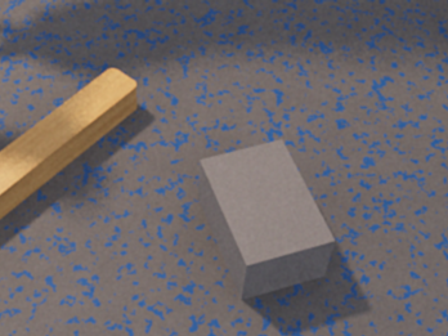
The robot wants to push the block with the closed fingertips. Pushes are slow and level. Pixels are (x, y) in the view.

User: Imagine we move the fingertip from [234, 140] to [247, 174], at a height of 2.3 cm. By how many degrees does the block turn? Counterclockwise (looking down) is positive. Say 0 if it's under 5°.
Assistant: 0
